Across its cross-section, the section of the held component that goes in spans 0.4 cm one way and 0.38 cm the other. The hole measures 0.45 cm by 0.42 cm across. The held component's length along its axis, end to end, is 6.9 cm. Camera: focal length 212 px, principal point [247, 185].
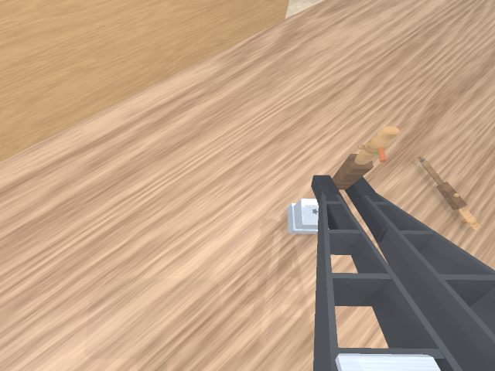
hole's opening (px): [315, 211]
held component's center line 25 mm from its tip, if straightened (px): [340, 189]
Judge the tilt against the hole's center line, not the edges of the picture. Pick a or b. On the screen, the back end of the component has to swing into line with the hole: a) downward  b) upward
a
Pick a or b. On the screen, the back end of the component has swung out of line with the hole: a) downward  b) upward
b
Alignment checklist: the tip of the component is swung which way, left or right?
right
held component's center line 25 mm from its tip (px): [336, 187]
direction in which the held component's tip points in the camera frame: [-0.01, 0.41, 0.91]
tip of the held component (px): [320, 203]
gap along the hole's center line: 9 mm
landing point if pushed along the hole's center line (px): [314, 207]
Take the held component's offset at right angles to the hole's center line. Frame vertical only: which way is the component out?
Toward the top
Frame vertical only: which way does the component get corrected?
Toward the bottom
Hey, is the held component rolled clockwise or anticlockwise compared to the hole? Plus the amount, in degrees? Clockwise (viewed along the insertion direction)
Can't tell exactly from this view: probably between 15.0° clockwise and 24.0° anticlockwise. A closer look or another angle would help.
